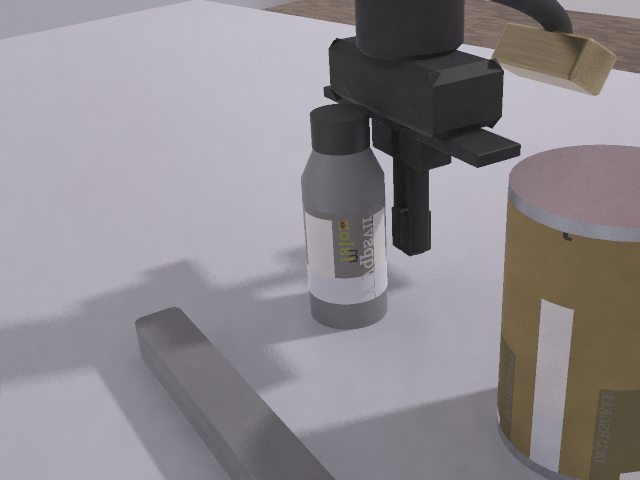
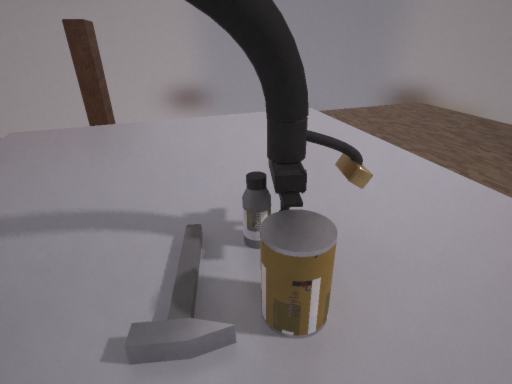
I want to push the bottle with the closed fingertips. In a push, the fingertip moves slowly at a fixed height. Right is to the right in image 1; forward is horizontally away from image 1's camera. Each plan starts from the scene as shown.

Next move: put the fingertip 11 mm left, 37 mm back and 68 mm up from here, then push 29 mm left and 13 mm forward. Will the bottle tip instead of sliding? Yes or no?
Yes

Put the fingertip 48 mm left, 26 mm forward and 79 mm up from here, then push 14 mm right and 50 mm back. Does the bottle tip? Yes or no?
Yes

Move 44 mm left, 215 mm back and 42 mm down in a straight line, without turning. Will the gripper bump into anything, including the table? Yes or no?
Yes

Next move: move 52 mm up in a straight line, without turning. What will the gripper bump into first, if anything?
Nothing
